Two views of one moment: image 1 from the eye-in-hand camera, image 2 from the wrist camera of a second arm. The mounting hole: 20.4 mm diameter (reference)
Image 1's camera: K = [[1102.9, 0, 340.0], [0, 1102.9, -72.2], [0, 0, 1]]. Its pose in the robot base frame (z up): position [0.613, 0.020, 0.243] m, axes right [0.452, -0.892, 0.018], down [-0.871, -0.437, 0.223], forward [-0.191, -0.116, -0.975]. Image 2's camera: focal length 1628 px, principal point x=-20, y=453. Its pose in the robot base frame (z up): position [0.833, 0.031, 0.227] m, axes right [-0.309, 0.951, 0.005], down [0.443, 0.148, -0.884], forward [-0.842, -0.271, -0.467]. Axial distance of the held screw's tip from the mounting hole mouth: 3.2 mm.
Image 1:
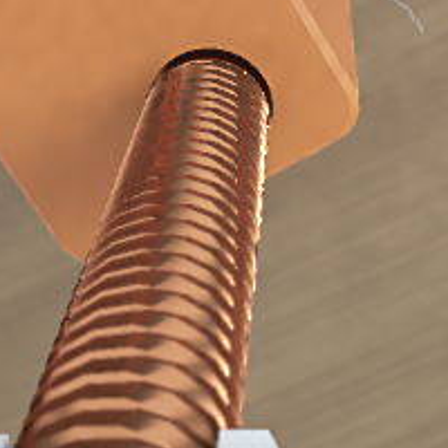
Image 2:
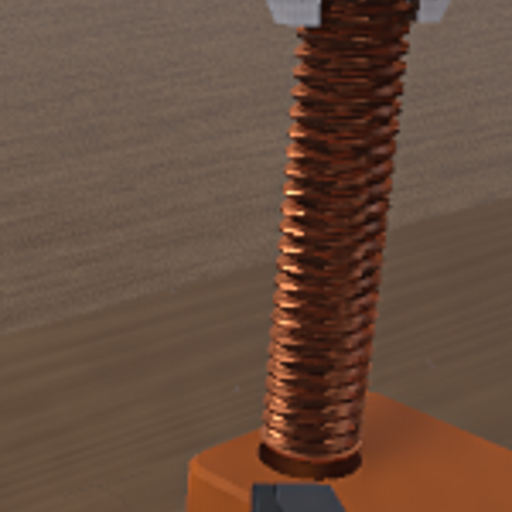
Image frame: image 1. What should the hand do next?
It's lined up and straight, so push it straight in.
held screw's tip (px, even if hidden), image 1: x=208, y=115
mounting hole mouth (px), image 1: x=209, y=108
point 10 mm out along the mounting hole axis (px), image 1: x=203, y=133
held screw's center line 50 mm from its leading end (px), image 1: x=167, y=289
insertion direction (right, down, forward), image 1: [-0.02, -0.22, 0.97]
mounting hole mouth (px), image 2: x=309, y=455
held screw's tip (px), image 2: x=310, y=441
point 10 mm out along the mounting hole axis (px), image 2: x=314, y=410
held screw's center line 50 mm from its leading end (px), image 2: x=336, y=196
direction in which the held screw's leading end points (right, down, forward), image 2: [0.00, 0.89, 0.46]
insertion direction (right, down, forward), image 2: [0.00, 0.88, 0.47]
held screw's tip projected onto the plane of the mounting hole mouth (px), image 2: x=309, y=456
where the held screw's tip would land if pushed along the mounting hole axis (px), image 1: x=210, y=107
